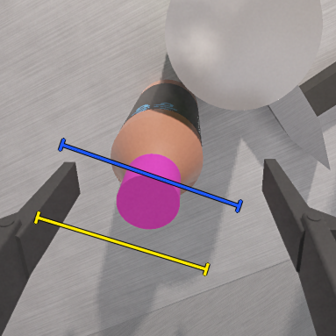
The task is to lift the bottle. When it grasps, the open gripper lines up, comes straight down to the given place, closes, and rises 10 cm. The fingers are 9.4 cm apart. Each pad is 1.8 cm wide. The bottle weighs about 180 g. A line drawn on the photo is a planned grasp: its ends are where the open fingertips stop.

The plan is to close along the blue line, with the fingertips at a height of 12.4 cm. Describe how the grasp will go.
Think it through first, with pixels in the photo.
Open fingertips: [61, 144] and [239, 206]
Way in: clear.
The fingers overlap it by 2.2 cm from their tips.
Width at the pads: 2.7 cm
Once gripped, the pads press on it head-on.
Weight: about 180 g
Center of mass: [162, 135], 0.1 cm horizontally from the middle of where it's gripped
The pads can hold that.
Answer: It's held firmly, and lifts cleanly.
